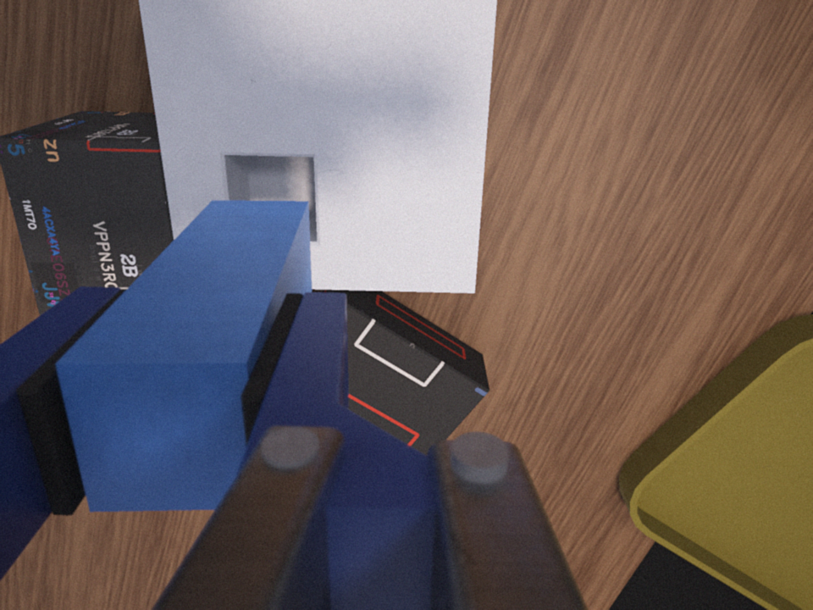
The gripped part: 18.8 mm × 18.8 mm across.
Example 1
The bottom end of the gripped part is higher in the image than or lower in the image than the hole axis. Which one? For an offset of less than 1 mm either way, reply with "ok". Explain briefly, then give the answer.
Leading end at [263, 246], hole at [271, 200]
Gap along the axis ≈ 22.5 mm
Pushed straight in, it lands at [284, 213]
Its miss has a component of 12.8 px toward the bottom of the picture
Scale that way ≈ 4.14 px/mm
Offset = 12.8 / 4.14 = 3.1 mm
Final answer: Lower
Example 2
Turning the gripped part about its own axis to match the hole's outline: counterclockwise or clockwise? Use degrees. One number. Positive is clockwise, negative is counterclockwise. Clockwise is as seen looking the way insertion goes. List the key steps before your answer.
Across its leading end, its midline runs from [216, 245] to [310, 246]
Matched to the hole, that would run from [216, 245] to [310, 246]
So it's rolled about 0°
Final answer: 0
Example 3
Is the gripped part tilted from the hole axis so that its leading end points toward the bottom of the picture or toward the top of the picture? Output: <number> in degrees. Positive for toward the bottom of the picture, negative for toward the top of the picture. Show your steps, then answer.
Leading end at [263, 246]
50 mm back along its center line: [202, 366]
If it were straight, that would be at [180, 377]
The difference has a component of 10.8 px toward the top of the picture
At about 6.64 px/mm, that's 10.8 / 6.64 = 1.6 mm
Its tail end leans asin(1.6 / 50) = 2° that way, so its leading end points toward the bottom of the picture
Final answer: 2
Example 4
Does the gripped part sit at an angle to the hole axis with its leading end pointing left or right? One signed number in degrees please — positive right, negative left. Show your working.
Leading end at [263, 246]
50 mm back along its center line: [202, 366]
If it were straight, that would be at [180, 377]
The difference has a component of 23.3 px right
At about 7.61 px/mm, that's 23.3 / 7.61 = 3.1 mm
Its tail end leans asin(3.1 / 50) = 4° that way, so its leading end points left
Final answer: -4
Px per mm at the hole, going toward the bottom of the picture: 4.2
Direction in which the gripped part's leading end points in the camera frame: [-0.05, -0.40, 0.92]
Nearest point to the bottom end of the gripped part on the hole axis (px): [248, 231]
